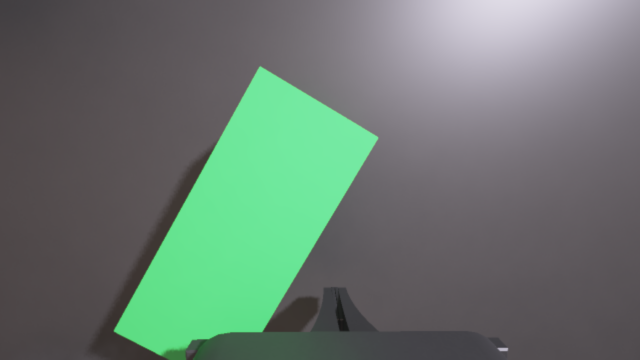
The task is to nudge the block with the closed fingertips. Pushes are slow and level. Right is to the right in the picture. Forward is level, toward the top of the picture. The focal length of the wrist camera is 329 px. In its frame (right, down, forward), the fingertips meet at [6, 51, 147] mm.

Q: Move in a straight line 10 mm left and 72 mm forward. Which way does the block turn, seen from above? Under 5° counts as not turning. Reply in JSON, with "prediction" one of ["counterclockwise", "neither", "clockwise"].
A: {"prediction": "counterclockwise"}

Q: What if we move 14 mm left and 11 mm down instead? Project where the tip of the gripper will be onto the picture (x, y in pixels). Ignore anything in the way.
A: [302, 284]

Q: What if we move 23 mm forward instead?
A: [334, 244]

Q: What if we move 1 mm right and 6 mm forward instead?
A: [336, 281]
